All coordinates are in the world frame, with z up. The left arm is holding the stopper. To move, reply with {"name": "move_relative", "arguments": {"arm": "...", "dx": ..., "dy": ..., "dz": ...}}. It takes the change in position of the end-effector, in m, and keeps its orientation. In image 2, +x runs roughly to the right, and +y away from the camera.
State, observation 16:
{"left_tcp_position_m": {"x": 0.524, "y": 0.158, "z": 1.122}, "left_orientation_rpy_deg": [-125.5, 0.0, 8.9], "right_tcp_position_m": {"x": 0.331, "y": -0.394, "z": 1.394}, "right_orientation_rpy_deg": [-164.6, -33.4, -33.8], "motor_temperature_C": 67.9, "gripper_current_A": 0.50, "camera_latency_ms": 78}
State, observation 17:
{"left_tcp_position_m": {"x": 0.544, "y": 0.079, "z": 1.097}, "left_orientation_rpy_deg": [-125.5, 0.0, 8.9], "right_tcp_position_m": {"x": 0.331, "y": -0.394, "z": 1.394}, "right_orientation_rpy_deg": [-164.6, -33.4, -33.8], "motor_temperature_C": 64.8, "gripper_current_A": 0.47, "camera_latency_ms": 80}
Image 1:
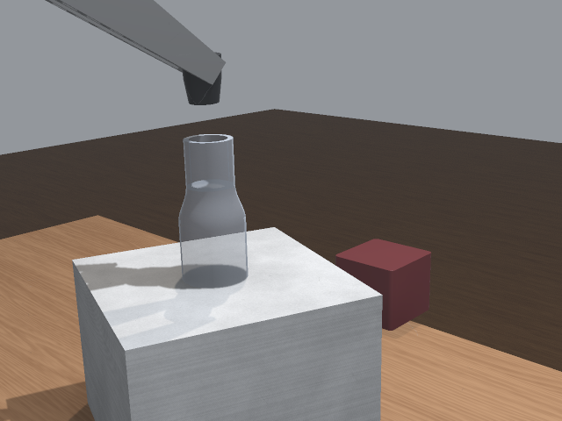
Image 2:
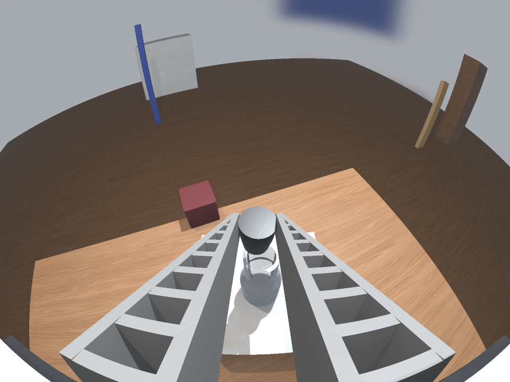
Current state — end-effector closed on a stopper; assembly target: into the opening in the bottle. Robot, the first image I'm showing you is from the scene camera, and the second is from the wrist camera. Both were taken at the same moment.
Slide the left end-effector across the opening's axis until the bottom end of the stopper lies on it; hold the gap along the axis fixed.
{"name": "move_relative", "arguments": {"arm": "left", "dx": 0.004, "dy": 0.001, "dz": 0.000}}
